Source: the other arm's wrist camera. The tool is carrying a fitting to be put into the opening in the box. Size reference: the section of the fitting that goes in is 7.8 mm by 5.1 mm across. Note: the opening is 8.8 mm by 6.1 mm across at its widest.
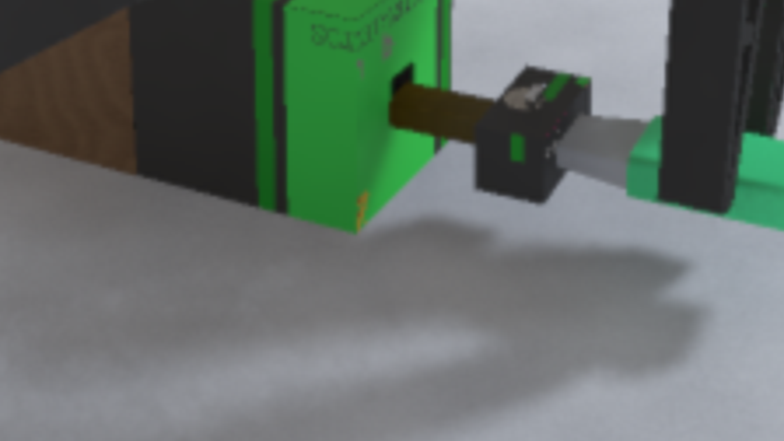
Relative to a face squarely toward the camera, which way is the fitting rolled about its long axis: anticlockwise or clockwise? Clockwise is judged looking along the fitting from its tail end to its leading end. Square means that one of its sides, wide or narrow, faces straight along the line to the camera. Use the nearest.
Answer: Anticlockwise
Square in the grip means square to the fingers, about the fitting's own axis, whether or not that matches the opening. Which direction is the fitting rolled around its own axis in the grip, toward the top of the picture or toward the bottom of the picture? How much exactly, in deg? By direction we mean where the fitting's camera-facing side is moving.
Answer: Hard to tell from this view: somewhere between 8° down and 43° down. A closer look or another angle would help.
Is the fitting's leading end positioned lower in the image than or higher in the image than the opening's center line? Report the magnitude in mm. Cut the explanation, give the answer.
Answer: Lower, 3 mm
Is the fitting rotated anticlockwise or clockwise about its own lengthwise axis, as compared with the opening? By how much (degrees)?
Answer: Unclear from this view: somewhere between 25° clockwise and 10° anticlockwise. I'd look again from closer, or from another side.
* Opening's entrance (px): [402, 85]
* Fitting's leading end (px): [398, 104]
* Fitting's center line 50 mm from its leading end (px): [690, 165]
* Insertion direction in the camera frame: [-0.91, -0.14, 0.38]
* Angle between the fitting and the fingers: 89°
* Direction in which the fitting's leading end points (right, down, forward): [-0.92, -0.13, 0.37]
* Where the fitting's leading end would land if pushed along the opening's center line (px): [394, 103]
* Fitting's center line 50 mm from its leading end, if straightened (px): [688, 170]
